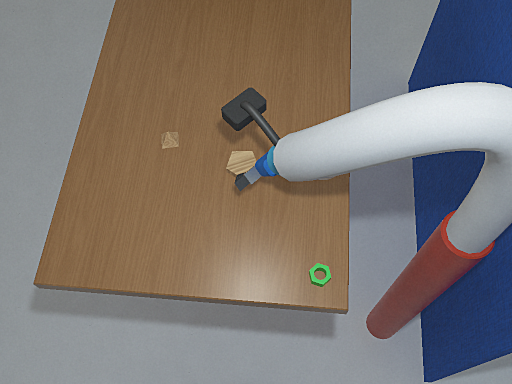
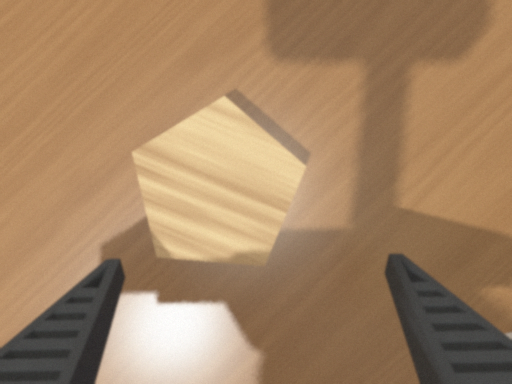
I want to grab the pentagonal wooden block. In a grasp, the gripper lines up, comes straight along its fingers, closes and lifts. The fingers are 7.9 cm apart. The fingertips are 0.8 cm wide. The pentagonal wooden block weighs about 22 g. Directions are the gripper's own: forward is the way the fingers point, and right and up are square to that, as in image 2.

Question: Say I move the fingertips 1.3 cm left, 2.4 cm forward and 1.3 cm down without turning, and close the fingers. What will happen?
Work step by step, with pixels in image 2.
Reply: Open fingertips: (109, 247) and (326, 243)
Their height above the table: 0.6 cm
Way in: clear.
The fingers overlap it by 1.2 cm from their tips.
Width at the pads: 4.1 cm
Once gripped, the pads press on it about 20° from head-on.
Weight: about 22 g
Center of mass: (218, 187)
The pads can hold that.
Answer: It's held firmly, and lifts cleanly.
